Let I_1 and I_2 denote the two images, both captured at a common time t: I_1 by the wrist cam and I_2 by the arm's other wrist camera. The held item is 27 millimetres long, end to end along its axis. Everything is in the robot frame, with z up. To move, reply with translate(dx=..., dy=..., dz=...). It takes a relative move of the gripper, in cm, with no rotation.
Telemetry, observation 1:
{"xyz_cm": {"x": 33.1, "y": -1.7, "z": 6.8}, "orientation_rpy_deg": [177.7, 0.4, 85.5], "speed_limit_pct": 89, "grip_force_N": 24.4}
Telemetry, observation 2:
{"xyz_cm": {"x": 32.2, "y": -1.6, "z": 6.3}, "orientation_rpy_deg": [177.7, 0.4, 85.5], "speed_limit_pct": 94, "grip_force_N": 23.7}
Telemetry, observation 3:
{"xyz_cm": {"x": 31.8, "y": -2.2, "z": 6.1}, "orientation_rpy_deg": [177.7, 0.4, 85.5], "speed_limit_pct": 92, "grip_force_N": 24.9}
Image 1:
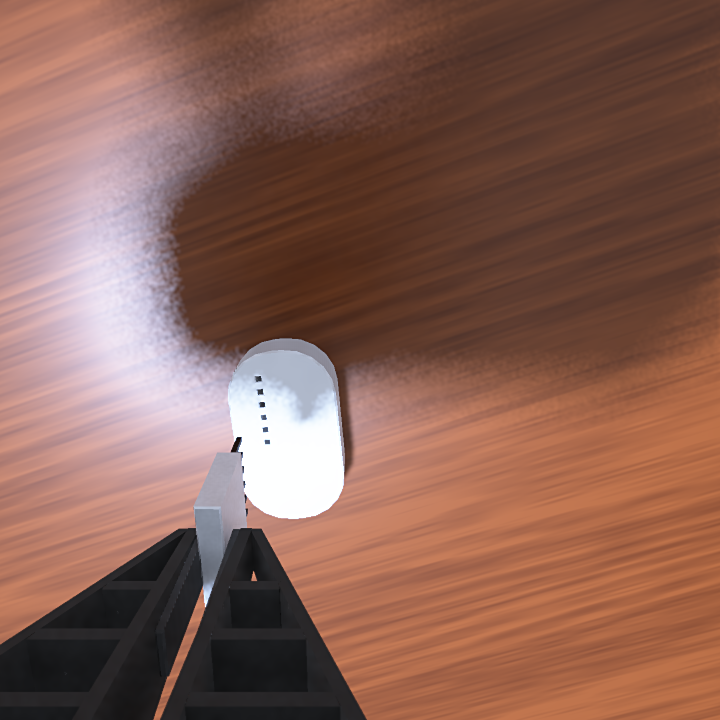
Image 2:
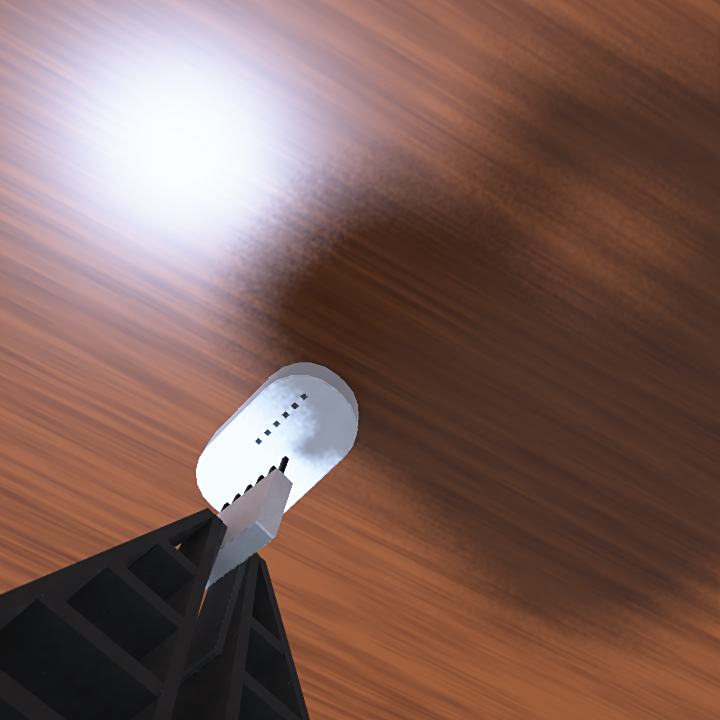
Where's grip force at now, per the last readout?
24.9 N

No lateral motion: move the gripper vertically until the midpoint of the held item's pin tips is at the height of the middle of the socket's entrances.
translate(dx=0.0, dy=0.0, dz=-3.0)
